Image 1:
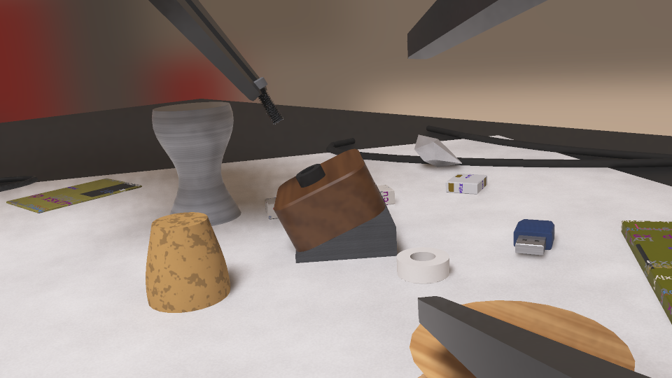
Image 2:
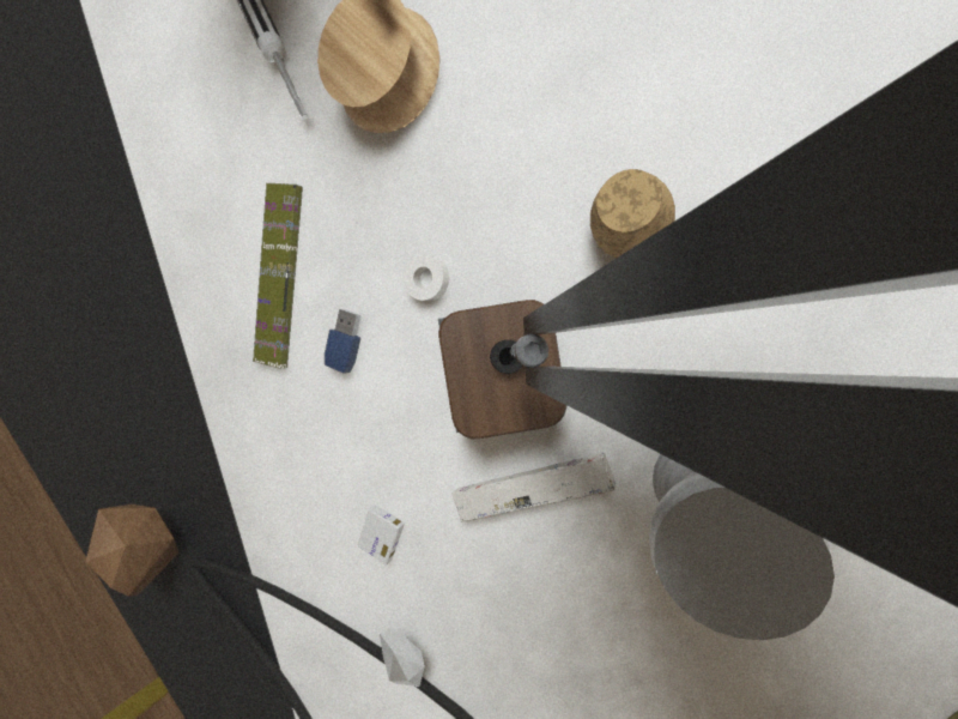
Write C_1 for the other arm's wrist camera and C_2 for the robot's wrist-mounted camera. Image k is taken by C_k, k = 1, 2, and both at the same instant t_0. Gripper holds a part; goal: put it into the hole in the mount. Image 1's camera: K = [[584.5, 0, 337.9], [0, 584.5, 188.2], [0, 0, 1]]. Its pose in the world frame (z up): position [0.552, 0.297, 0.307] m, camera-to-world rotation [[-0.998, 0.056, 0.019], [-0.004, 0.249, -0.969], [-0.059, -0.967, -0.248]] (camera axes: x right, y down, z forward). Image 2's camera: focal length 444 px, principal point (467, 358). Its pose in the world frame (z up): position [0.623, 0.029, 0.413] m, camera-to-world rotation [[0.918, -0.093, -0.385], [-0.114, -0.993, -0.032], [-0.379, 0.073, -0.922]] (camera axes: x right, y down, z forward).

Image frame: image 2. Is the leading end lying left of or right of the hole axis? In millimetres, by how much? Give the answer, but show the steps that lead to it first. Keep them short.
Leading end at (519, 351), hole at (508, 356)
Gap along the axis ≈ 27.0 mm
Pushed straight in, it lands at (510, 351)
Its miss has a component of 2.4 px right
Scale that way ≈ 2.56 px/mm
Offset = 2.4 / 2.56 = 0.9 mm
So: Right, 0.9 mm
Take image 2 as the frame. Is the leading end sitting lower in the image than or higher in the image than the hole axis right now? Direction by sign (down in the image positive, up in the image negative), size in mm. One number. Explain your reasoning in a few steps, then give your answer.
Leading end at (519, 351), hole at (508, 356)
Gap along the axis ≈ 27.0 mm
Pushed straight in, it lands at (510, 351)
Its miss has a component of 5.0 px up in the image
Scale that way ≈ 2.57 px/mm
Offset = 5.0 / 2.57 = 1.9 mm
So: -1.9
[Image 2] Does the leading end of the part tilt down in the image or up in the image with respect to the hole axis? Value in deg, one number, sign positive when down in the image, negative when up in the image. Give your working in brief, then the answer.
Leading end at (519, 351)
20 mm back along its center line: (531, 350)
If it were straight, that would be at (528, 350)
The difference has a component of 0.2 px up in the image
At about 3.52 px/mm, that's 0.2 / 3.52 = 0.1 mm
Its rear end leans asin(0.1 / 20) = 0° that way
So: 0
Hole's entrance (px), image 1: (307, 170)
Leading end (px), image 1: (278, 121)
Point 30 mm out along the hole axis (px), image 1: (278, 114)
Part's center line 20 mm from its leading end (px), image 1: (256, 84)
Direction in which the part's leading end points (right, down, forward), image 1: [0.49, 0.84, 0.23]
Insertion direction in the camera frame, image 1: [0.45, 0.86, 0.24]
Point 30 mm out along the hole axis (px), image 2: (517, 357)
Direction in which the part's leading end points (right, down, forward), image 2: [-0.06, -0.01, 1.00]
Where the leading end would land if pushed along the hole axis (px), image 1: (305, 172)
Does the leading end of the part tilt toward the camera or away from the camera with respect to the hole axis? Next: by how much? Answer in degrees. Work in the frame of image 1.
Toward, 1°
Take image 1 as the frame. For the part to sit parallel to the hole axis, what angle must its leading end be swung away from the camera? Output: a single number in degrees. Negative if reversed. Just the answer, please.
1
